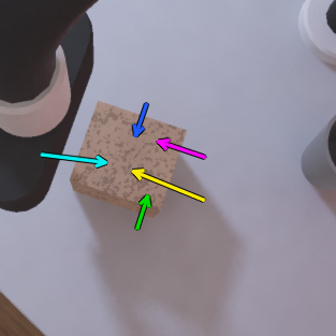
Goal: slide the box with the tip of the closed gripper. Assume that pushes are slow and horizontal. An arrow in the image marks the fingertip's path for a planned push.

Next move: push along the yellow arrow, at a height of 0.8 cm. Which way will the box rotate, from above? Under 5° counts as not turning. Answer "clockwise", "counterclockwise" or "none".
none
